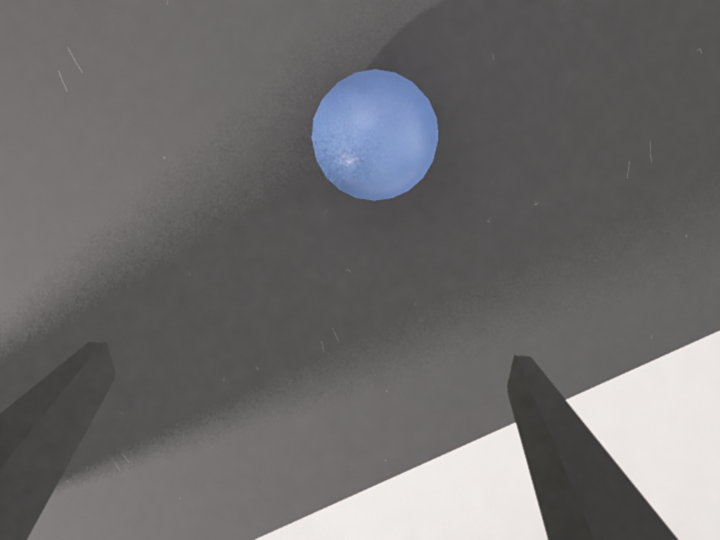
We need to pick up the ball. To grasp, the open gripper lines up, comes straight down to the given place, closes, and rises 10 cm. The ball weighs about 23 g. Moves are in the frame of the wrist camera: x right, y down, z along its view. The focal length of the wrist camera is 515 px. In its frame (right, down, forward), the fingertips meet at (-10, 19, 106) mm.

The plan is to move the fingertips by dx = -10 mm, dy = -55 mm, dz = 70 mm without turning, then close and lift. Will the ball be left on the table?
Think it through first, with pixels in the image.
Open fingertips: (181, 162) and (421, 169)
Their height above the table: 23 mm
Way in: a finger hits the ball at (424, 167).
Answer: Yes.

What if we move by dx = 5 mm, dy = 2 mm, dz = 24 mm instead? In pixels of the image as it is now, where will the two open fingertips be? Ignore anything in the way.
(179, 347) and (504, 358)
